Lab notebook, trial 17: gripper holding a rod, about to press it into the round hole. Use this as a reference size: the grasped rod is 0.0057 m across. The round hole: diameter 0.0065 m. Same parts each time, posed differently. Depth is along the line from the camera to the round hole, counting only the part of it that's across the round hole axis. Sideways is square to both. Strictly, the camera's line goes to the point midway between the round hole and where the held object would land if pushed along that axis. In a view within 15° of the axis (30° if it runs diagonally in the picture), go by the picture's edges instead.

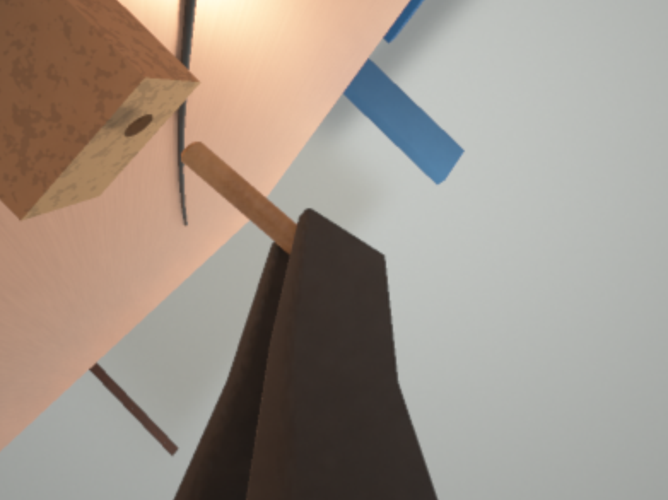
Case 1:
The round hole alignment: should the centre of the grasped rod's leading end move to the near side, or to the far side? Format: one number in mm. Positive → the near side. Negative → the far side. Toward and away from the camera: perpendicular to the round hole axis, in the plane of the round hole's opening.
4
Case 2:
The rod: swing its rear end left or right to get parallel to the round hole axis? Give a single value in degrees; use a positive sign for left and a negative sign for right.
4
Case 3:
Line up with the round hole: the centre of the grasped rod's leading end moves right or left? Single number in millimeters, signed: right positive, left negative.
-4
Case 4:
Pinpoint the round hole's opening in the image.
(138, 125)

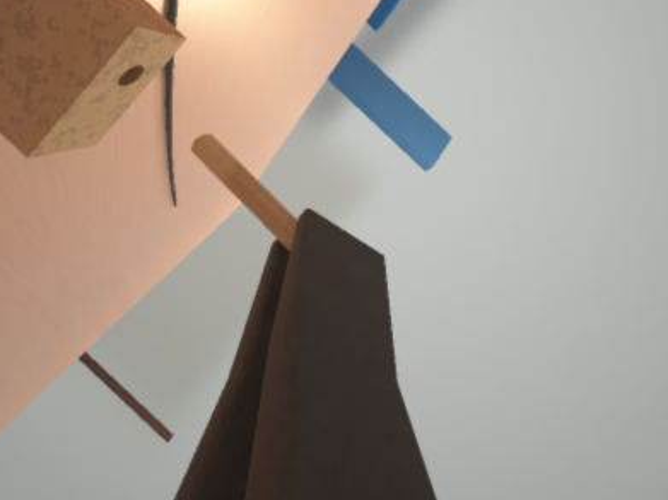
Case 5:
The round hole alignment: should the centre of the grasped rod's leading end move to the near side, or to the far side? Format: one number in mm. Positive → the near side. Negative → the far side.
-1
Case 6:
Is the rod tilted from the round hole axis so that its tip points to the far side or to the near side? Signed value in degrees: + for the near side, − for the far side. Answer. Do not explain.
-5
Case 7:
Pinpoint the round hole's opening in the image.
(131, 75)

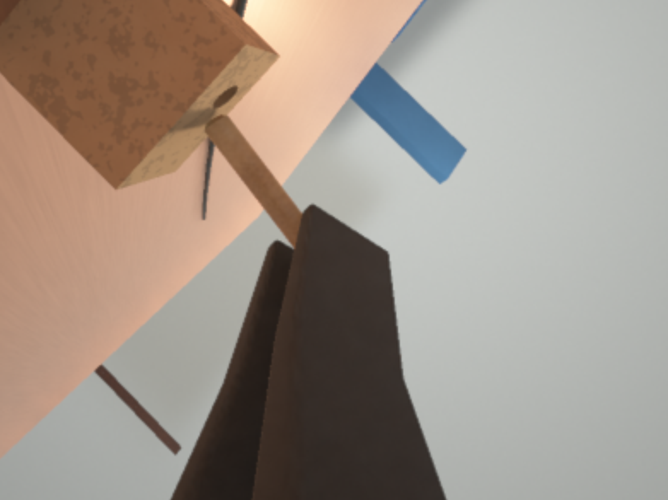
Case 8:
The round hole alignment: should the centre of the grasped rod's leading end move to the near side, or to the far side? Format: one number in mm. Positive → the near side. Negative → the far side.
3
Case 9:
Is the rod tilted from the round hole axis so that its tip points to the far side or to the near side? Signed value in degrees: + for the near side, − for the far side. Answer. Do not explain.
8
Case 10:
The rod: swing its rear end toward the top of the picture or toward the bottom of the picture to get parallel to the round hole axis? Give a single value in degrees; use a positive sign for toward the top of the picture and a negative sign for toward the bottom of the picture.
8
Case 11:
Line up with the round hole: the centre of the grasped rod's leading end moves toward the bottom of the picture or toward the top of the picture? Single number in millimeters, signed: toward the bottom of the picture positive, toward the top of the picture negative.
-5
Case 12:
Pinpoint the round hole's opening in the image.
(225, 97)

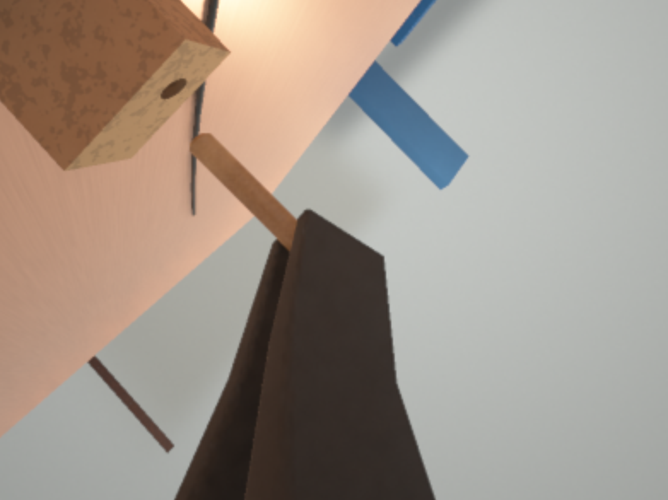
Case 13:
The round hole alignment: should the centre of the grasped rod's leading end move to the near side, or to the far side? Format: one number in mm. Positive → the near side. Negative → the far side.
2
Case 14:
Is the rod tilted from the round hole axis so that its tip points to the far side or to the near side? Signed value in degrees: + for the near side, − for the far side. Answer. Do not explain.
0
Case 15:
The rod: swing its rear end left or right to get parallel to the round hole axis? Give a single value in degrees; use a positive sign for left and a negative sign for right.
2
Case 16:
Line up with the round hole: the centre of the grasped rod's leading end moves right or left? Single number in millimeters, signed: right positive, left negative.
4
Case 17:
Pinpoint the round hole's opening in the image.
(173, 88)

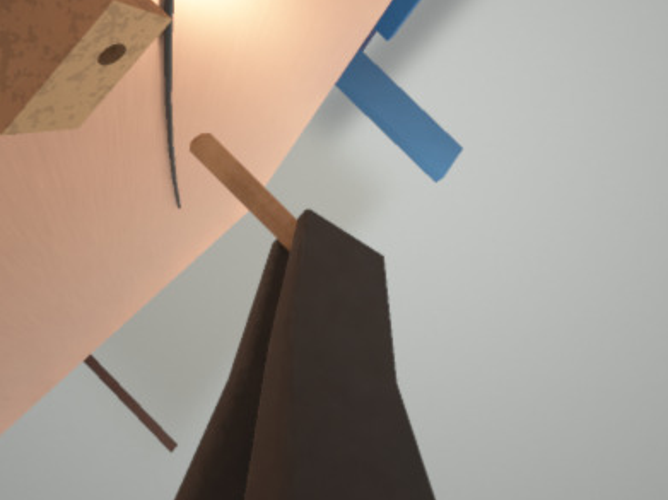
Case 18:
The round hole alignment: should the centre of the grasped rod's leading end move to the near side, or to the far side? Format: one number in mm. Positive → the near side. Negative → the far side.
0
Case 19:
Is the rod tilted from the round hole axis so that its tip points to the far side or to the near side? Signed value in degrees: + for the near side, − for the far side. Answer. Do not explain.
0
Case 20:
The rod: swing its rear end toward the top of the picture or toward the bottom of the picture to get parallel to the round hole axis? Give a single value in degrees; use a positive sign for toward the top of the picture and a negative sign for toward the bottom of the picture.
0
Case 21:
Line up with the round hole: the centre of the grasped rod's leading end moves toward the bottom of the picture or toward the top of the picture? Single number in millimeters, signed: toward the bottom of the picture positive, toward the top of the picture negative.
0
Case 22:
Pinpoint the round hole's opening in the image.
(112, 54)

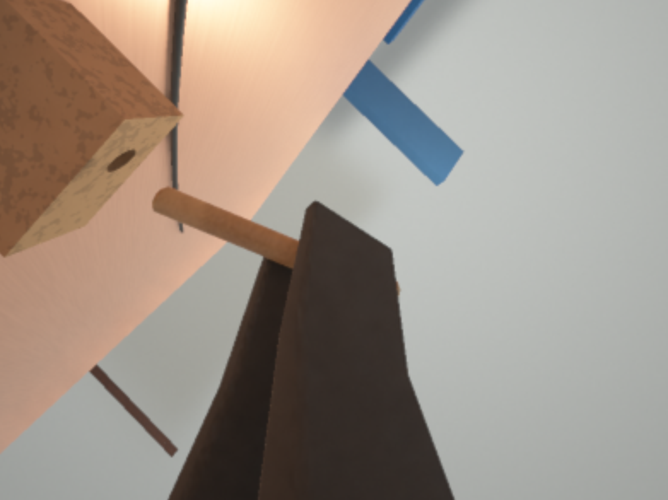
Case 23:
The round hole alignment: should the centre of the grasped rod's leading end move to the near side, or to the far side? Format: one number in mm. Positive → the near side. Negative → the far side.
1
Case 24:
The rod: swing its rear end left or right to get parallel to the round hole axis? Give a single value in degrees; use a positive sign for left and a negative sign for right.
21
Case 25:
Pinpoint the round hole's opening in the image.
(121, 160)

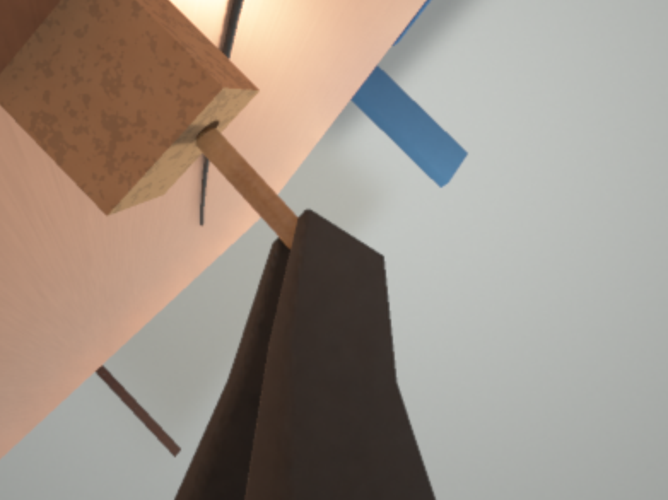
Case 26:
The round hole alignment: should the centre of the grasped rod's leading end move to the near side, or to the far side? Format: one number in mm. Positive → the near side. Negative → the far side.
0
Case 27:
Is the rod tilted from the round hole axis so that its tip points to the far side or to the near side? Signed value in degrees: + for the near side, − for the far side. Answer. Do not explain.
-2
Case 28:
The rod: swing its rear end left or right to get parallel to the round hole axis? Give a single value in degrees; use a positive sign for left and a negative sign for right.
-2
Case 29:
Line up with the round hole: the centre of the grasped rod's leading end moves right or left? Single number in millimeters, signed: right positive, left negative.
1
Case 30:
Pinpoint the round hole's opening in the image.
(207, 130)
